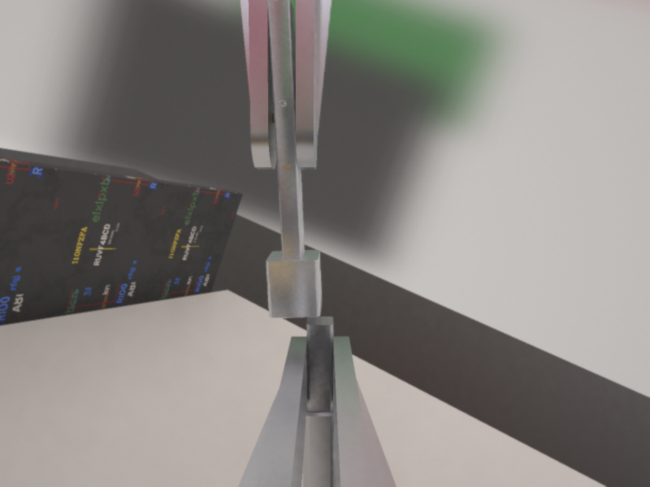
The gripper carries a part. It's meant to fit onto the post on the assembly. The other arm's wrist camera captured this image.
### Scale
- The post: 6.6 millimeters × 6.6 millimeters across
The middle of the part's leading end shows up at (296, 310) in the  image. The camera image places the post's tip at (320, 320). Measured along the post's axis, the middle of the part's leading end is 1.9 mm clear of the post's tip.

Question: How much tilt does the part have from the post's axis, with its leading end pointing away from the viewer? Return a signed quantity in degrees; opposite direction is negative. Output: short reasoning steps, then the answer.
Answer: If it were straight, the part would be seen about 73° from end-on
It's seen about 72° from end-on
Its rear end leans 73 - 72 = 1° toward the viewer, so its leading end points away from the viewer
Answer: 1
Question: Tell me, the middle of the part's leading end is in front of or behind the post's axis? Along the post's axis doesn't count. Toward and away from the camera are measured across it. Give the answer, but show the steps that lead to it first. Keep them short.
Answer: Leading end at (296, 310), post at (320, 320)
Gap along the axis ≈ 1.9 mm
Pushed straight on, it lands at (296, 317)
Its miss has a component of 3.6 px away from the viewer
Scale that way ≈ 1.23 px/mm
Offset = 3.6 / 1.23 = 2.9 mm
Answer: behind
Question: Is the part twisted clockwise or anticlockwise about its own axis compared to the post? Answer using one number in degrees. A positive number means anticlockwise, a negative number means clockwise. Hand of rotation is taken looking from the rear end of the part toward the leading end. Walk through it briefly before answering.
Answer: Across its leading end, its midline runs from (272, 310) to (321, 309)
Matched to the post, that would run from (272, 311) to (321, 309)
So it's rolled about 2° clockwise
Answer: -2
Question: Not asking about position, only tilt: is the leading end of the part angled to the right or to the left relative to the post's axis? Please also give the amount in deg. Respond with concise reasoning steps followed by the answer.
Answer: Leading end at (296, 310)
50 mm back along its center line: (286, 109)
If it were straight, that would be at (294, 109)
The difference has a component of 8.2 px to the left
At about 4.18 px/mm, that's 8.2 / 4.18 = 2.0 mm
Its rear end leans asin(2.0 / 50) = 2° that way, so its leading end points to the right
Answer: 2° right
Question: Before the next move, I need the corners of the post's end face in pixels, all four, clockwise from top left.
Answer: (307, 316), (333, 316), (333, 324), (306, 324)
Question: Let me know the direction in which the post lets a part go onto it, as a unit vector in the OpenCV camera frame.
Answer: [0.00, 0.99, 0.17]
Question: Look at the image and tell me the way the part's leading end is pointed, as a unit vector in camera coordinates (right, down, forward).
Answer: [0.04, 0.98, 0.18]
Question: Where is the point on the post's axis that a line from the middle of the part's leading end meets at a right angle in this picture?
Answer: (320, 313)
